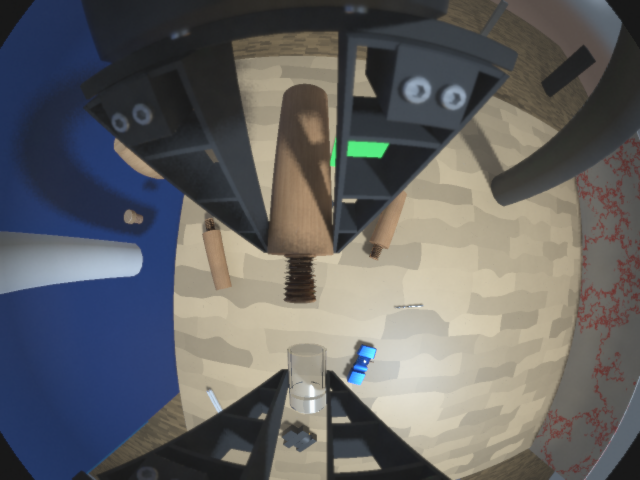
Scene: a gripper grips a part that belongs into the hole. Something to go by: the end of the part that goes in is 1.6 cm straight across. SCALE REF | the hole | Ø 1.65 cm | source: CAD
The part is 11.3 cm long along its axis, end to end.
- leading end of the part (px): (300, 301)
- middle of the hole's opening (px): (306, 349)
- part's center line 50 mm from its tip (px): (301, 197)
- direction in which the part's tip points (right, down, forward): [-0.01, 0.99, -0.11]
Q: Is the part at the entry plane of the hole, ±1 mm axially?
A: no
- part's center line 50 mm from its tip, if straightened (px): (300, 196)
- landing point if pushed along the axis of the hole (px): (300, 351)
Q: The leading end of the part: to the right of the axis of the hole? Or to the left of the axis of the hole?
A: left
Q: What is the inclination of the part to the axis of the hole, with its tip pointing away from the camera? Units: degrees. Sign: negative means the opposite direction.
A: -0.6
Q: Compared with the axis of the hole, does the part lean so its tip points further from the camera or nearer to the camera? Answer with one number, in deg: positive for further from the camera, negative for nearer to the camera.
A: -0.6
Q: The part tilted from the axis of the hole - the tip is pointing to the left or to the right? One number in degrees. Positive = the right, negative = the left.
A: -0.3
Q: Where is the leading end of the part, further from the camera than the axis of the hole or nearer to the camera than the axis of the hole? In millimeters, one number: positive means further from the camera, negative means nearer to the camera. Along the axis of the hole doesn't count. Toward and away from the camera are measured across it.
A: -3.0
